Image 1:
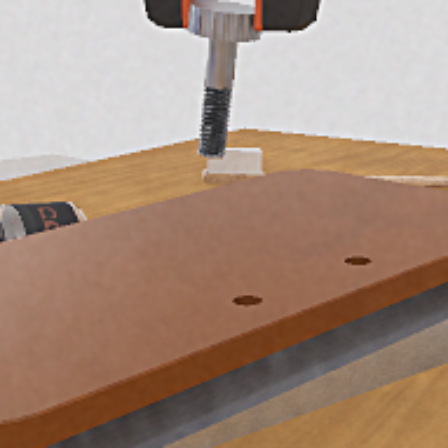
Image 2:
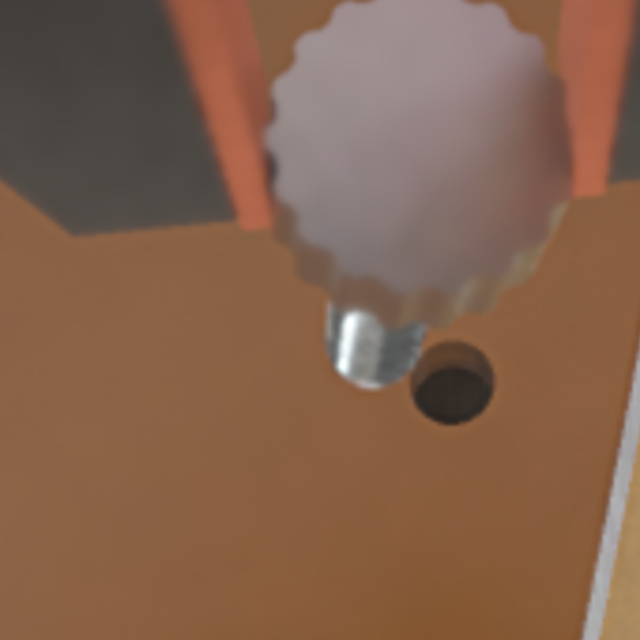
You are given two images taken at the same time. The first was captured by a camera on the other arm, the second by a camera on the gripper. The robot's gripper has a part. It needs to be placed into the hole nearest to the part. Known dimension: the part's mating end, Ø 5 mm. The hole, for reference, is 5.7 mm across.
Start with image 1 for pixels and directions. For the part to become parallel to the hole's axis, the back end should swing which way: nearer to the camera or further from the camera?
further
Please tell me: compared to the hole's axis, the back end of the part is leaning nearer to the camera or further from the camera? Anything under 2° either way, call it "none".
nearer
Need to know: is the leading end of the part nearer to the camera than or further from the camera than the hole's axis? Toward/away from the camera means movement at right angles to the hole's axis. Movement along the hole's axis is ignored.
nearer
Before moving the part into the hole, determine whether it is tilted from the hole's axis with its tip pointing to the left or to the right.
left
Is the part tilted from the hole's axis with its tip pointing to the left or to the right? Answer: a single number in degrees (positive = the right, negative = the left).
-7.1
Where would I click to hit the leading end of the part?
(211, 154)
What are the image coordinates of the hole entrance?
(247, 300)
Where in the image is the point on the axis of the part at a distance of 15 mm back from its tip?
(221, 61)
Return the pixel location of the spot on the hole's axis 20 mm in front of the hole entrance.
(247, 191)
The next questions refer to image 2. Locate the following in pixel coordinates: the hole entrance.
(452, 382)
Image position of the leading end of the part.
(372, 342)
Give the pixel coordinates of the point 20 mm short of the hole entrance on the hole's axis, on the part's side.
(447, 274)
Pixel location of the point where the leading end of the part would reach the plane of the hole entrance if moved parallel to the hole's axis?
(395, 473)
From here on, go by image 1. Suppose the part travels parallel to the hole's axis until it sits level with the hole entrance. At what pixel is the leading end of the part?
(213, 306)
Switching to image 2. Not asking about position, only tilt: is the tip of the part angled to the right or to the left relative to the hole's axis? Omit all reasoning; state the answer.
left
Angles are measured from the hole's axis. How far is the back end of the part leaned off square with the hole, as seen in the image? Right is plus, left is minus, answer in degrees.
8.0°
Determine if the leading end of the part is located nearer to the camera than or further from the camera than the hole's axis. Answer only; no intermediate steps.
nearer
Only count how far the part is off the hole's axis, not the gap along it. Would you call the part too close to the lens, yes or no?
Yes
